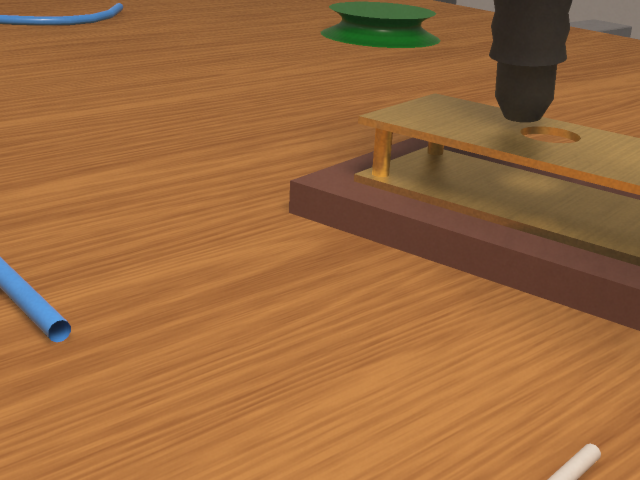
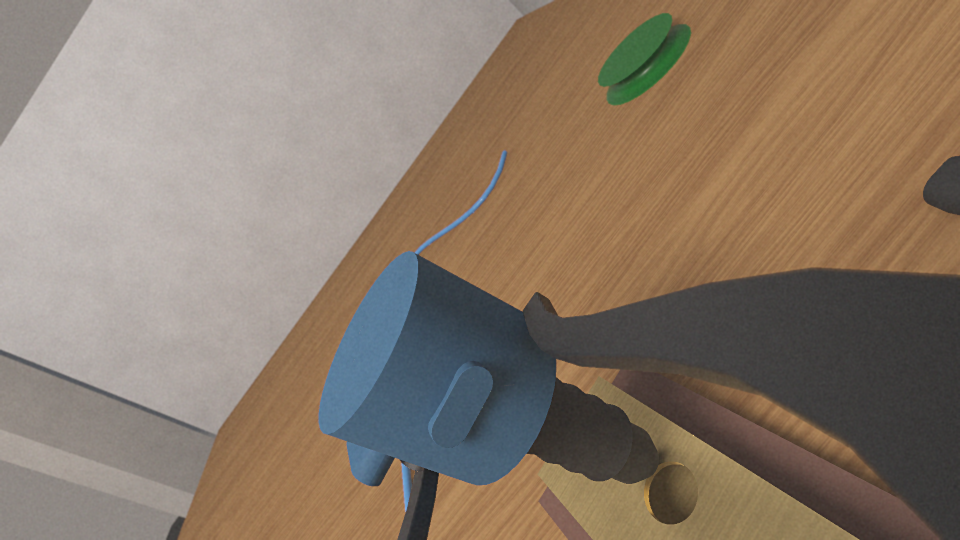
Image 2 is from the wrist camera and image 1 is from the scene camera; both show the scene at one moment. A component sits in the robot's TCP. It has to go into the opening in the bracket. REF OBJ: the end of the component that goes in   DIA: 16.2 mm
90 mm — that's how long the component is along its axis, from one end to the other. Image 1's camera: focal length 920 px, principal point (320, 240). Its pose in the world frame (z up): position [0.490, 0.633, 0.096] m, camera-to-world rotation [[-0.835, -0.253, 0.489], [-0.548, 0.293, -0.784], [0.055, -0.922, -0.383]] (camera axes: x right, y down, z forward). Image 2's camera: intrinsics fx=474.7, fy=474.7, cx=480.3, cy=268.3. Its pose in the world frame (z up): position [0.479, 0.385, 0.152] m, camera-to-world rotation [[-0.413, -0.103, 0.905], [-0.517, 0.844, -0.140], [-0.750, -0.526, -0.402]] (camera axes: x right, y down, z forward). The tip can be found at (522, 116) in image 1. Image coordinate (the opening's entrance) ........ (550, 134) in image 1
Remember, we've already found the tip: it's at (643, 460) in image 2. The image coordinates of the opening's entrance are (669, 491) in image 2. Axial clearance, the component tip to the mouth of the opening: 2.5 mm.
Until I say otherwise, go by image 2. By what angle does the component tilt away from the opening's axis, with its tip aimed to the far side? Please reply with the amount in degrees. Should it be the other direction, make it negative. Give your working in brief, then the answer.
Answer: Tip at (643, 460)
50 mm back along its center line: (510, 400)
If it were straight, that would be at (520, 386)
The difference has a component of 3.5 px to the far side
At about 2.35 px/mm, that's 3.5 / 2.35 = 1.5 mm
Its rear end leans asin(1.5 / 50) = 2° that way, so its tip points to the near side
So: -2

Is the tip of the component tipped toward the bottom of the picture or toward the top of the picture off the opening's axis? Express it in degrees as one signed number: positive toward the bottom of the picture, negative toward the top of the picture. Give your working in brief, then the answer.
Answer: Tip at (643, 460)
50 mm back along its center line: (510, 400)
If it were straight, that would be at (520, 386)
The difference has a component of 17.3 px toward the bottom of the picture
At about 4.09 px/mm, that's 17.3 / 4.09 = 4.2 mm
Its rear end leans asin(4.2 / 50) = 5° that way, so its tip points toward the top of the picture
So: -5

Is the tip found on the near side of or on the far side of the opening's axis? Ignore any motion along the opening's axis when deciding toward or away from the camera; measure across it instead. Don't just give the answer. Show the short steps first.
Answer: Image 2: tip at (643, 460), opening at (669, 491)
Image 1: tip at (522, 116), opening at (550, 134)
Let g be the gap along the axis, d the offset away from image 2's camera, and s the offset downward in image 2
s ≈ -4.0 mm
In image 2 it looks 9.2 mm out along the axis: 0.59 g + 0.81 d + 0.02 s = 9.2
In image 1 it looks 4.0 mm out along the axis: 0.97 g + 0.07 d - 0.25 s = 4.0
Solving: g = 2.4 mm, d = 9.7 mm
So: Far side
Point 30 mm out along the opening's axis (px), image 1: (567, 24)
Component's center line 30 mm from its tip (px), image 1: (531, 9)
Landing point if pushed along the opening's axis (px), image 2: (649, 463)
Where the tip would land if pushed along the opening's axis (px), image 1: (521, 125)

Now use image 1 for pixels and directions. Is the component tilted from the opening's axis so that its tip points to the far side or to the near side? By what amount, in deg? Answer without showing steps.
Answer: Far side, 4°

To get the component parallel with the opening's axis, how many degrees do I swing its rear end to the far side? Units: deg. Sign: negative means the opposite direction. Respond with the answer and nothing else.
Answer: 4

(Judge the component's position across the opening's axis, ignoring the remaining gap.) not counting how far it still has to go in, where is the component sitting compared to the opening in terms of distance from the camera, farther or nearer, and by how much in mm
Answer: farther, 6.5 mm

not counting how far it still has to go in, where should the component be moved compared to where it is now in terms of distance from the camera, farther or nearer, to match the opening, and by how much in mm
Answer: nearer, 6.5 mm

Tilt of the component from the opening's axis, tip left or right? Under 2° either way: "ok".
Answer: Right

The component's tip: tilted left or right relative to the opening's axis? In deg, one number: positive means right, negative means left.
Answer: 3
